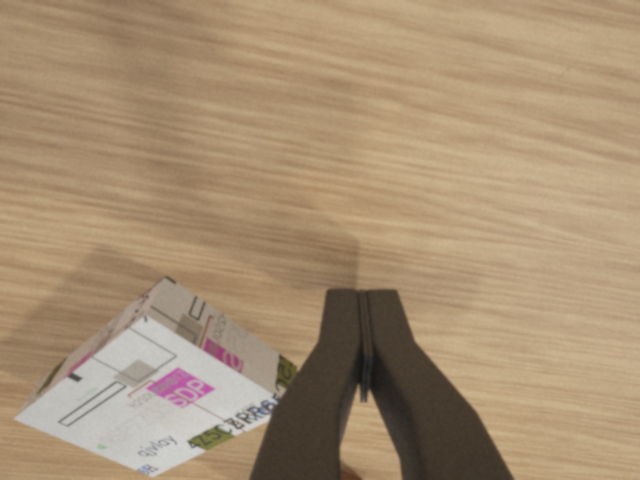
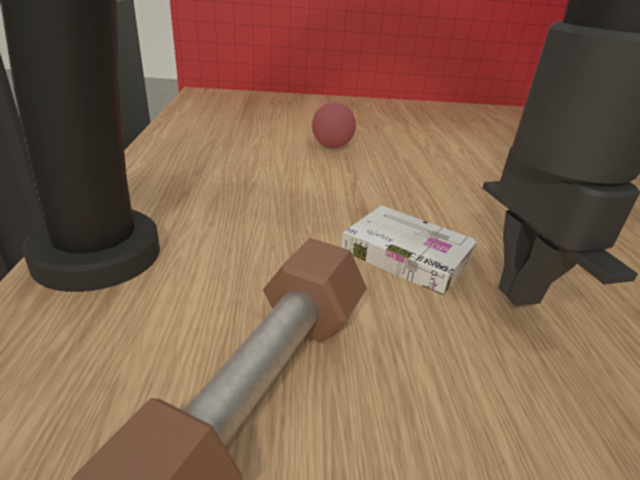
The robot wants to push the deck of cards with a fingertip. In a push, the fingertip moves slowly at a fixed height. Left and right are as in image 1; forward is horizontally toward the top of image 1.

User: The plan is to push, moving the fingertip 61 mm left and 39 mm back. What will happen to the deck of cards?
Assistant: It slides along with almost no turn.

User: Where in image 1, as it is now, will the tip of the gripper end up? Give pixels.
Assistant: (190, 384)

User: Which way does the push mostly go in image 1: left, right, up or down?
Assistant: left

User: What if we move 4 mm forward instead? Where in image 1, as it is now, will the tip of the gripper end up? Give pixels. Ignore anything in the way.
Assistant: (361, 303)

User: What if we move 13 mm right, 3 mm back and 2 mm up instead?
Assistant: (401, 326)
